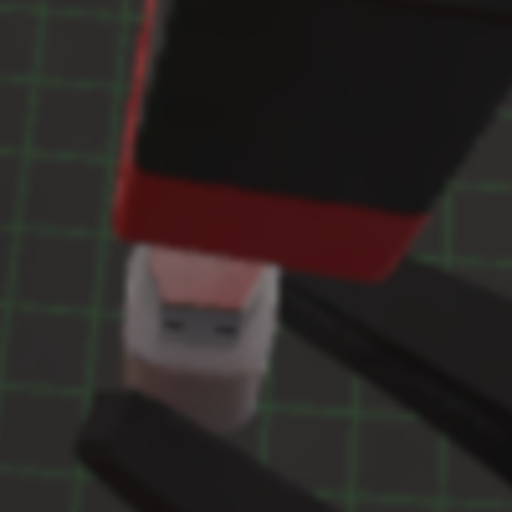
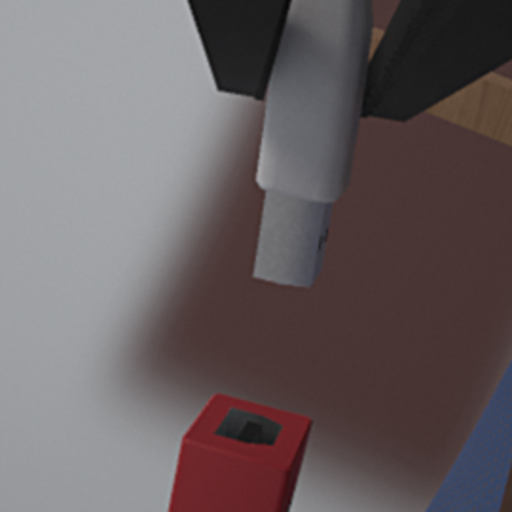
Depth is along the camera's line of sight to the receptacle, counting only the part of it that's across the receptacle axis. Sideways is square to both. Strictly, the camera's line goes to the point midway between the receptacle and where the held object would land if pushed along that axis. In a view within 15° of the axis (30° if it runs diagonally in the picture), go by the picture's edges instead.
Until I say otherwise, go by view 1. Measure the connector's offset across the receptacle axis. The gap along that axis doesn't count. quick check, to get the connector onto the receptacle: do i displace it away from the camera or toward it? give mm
away from the camera, 0.9 mm
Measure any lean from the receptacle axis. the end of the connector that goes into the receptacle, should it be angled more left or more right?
right
